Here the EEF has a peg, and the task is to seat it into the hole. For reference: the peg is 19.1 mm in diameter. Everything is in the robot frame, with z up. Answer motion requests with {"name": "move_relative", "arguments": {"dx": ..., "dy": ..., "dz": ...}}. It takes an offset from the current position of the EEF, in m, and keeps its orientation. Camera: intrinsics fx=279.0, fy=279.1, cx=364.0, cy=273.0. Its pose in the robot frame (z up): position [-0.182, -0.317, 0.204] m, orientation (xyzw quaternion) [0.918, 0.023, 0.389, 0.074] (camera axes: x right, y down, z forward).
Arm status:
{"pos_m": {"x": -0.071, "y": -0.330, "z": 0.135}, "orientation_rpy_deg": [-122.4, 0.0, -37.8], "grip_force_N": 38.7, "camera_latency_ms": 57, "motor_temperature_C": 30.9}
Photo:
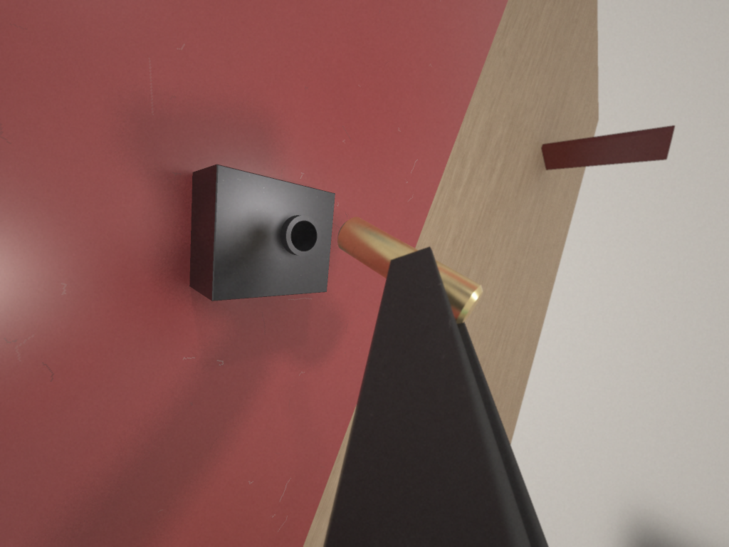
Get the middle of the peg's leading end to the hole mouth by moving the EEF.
{"name": "move_relative", "arguments": {"dx": 0.002, "dy": -0.005, "dz": -0.043}}
